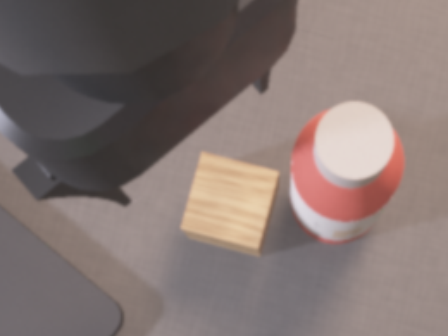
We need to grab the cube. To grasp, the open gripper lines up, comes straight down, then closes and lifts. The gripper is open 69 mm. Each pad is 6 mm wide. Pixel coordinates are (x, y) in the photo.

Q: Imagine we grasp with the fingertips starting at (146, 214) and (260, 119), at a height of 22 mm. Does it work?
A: No.
